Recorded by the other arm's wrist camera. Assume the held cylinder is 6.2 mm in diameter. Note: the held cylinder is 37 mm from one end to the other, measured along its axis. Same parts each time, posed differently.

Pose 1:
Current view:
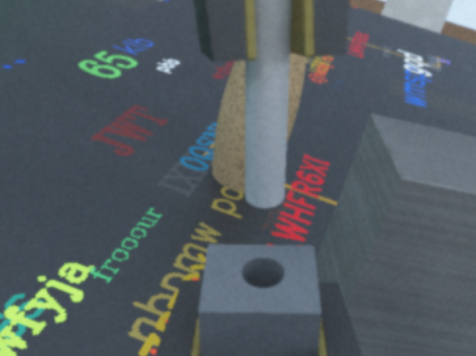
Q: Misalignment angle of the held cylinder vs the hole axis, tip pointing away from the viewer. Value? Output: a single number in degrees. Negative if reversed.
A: 0
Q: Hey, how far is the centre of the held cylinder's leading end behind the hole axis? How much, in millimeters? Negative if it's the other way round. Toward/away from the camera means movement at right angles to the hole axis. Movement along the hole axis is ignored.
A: 0
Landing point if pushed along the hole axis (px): [263, 272]
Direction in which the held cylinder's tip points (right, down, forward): [-0.02, 0.88, 0.47]

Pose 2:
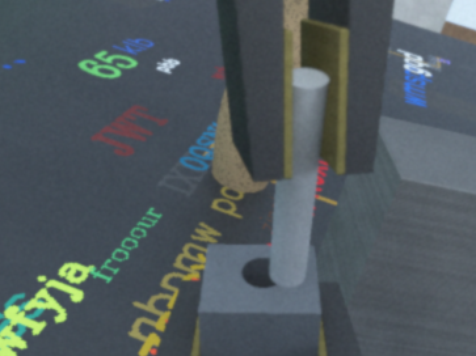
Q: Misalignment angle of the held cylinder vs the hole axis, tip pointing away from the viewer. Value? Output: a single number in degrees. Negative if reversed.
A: 3
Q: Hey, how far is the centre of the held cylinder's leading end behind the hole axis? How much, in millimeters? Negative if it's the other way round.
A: 0
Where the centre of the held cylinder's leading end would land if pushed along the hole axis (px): [287, 274]
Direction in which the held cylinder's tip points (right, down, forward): [-0.05, 0.86, 0.51]

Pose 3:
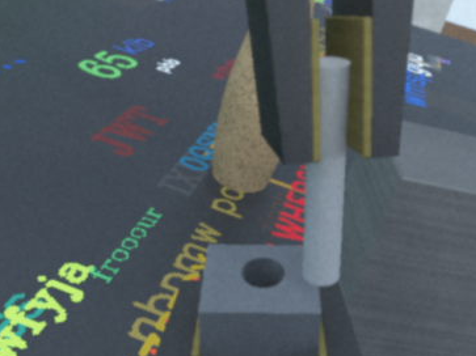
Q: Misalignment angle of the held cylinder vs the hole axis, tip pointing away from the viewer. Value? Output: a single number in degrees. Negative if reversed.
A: -7
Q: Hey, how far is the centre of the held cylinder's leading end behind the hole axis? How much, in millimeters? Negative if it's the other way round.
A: 0
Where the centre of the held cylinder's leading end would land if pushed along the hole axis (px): [320, 276]
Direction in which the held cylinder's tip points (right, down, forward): [0.00, 0.93, 0.36]

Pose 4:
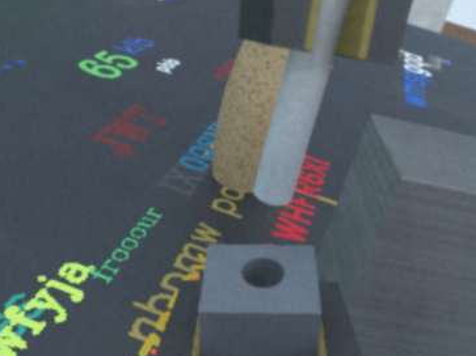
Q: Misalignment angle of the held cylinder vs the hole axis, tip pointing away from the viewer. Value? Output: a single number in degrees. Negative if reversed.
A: -2
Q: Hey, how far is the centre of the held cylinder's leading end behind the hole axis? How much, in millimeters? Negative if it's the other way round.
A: -1
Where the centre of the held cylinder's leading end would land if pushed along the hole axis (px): [270, 275]
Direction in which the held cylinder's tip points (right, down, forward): [-0.23, 0.88, 0.42]
